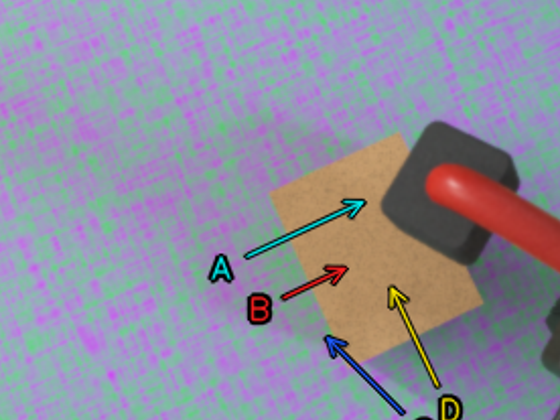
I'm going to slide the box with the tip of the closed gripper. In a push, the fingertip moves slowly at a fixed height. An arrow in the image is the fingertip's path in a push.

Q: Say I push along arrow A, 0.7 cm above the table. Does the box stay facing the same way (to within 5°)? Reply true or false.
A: false
